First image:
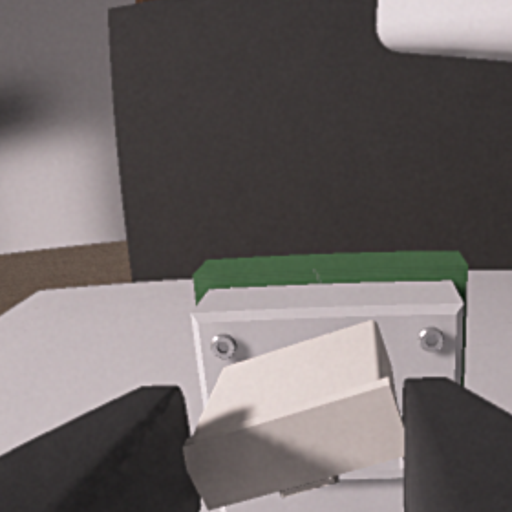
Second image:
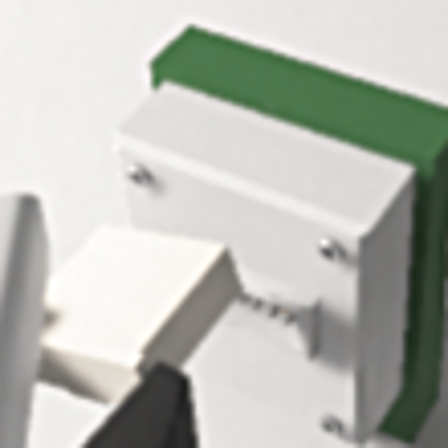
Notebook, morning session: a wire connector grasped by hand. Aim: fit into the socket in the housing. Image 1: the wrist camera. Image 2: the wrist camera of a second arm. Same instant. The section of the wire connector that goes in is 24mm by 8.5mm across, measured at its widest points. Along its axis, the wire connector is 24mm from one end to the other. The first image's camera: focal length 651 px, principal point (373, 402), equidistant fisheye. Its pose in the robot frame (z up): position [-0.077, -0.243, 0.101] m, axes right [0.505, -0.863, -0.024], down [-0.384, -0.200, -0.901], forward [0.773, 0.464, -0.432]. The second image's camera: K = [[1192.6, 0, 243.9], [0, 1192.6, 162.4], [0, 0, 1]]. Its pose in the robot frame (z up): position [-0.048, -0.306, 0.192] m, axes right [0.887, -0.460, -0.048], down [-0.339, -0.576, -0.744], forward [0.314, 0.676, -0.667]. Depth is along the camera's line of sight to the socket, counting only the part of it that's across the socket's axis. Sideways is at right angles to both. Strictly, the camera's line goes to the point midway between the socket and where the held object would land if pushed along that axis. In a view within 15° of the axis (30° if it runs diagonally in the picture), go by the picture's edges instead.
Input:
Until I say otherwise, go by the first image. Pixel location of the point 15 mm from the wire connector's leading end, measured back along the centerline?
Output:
(298, 414)
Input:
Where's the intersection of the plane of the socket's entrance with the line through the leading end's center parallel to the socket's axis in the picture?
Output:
(311, 343)
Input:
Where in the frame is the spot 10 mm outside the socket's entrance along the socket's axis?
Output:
(332, 480)
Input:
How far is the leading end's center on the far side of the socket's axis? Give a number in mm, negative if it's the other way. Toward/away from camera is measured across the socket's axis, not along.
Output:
-19.0
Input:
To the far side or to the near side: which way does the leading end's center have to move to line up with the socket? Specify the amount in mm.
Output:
19.0 mm to the far side
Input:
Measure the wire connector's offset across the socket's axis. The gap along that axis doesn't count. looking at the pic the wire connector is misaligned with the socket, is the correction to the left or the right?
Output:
to the right
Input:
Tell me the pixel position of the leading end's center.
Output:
(306, 368)
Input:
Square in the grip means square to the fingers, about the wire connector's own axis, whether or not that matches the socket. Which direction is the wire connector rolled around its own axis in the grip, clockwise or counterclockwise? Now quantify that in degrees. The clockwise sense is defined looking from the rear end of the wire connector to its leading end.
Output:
16° counterclockwise
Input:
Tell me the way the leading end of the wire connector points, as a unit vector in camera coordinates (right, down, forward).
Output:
[-0.03, -0.43, 0.90]
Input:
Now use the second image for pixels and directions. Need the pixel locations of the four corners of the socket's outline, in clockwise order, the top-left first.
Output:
(169, 260), (297, 314), (298, 349), (173, 295)
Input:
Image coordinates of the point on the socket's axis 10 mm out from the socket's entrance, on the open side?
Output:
(200, 346)
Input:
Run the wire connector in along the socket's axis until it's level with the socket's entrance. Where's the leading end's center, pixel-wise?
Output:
(210, 211)
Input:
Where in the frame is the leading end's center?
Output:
(172, 256)
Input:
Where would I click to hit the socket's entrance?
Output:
(233, 304)
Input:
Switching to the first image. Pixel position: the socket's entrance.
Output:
(334, 449)
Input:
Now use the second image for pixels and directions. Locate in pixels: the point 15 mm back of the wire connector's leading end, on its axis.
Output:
(113, 325)
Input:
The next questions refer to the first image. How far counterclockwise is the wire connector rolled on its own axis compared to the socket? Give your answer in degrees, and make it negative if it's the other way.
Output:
16
